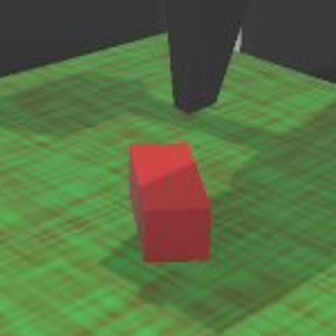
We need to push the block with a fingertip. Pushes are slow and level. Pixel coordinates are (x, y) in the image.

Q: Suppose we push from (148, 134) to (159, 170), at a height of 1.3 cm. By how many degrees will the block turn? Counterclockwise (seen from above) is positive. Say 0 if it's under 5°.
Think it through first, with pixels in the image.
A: In the image, it goes mostly down.
The center of mass is at (167, 199).
The push's line passes through the center of mass.
Pushing down, through the center of mass, slides it with almost no turn.
Answer: 0
